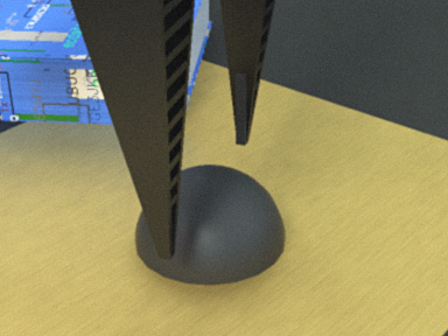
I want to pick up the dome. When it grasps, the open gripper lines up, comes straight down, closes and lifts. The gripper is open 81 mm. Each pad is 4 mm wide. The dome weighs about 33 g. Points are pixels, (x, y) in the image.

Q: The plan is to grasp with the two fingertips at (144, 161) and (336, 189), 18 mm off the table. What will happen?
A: A finger catches its edge, and pushes it aside.
